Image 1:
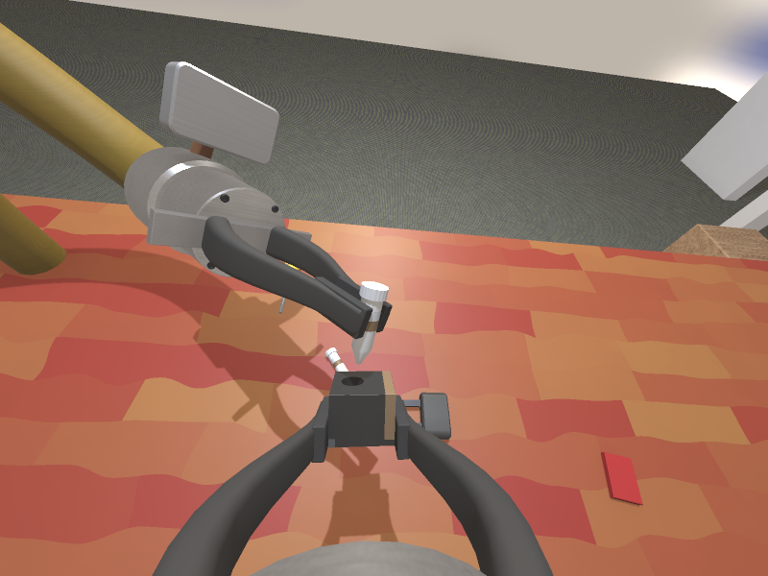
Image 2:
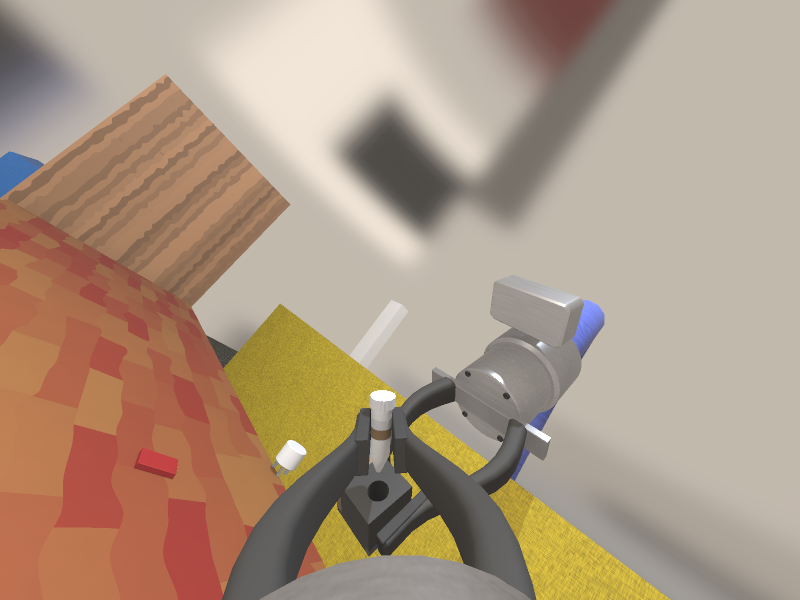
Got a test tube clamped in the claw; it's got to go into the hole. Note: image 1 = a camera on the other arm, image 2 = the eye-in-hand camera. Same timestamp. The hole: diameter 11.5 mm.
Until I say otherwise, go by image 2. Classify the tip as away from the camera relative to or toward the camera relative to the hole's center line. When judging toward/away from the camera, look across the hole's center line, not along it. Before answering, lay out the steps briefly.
Image 2: tip at (378, 470), hole at (378, 490)
Image 1: tip at (358, 363), hole at (352, 381)
Let g be the gap along the axis, d the offset away from image 2's camera, and s the offset to the right in image 2
s ≈ 0.1 mm
In image 2 it looks 8.9 mm out along the axis: 0.58 g + 0.82 d = 8.9
In image 1 it looks 8.6 mm out along the axis: 0.92 g - 0.25 d - 0.3 s = 8.6
Solving: g = 10.3 mm, d = 3.5 mm
Answer: away
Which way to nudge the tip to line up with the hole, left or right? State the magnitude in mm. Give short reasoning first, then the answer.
Tip at (378, 470), hole at (378, 490)
Gap along the axis ≈ 10.4 mm
Pushed straight in, it lands at (378, 484)
Its miss has a component of 0.2 px right
Scale that way ≈ 1.88 px/mm
Offset = 0.2 / 1.88 = 0.1 mm
Answer: 0.1 mm left
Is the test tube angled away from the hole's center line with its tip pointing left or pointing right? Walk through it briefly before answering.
Tip at (378, 470)
30 mm back along its center line: (381, 416)
If it were straight, that would be at (378, 426)
The difference has a component of 3.0 px right
At about 2.0 px/mm, that's 3.0 / 2.0 = 1.5 mm
Its tail end leans asin(1.5 / 30) = 3° that way, so its tip points left
Answer: left
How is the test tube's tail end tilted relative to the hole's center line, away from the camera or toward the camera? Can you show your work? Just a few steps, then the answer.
If it were straight, the test tube would be seen about 38° from end-on
It's seen about 53° from end-on
Its tail end leans 53 - 38 = 15° away from the camera, so its tip points toward the camera
Answer: away
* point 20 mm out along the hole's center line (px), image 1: (353, 343)
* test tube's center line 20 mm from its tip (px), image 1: (366, 327)
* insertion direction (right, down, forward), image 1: [-0.03, 1.00, 0.08]
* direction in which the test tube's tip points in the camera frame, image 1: [-0.22, 0.94, 0.26]
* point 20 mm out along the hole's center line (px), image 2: (378, 463)
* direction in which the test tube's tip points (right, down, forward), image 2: [-0.07, 0.99, 0.11]
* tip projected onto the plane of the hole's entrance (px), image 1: (357, 382)
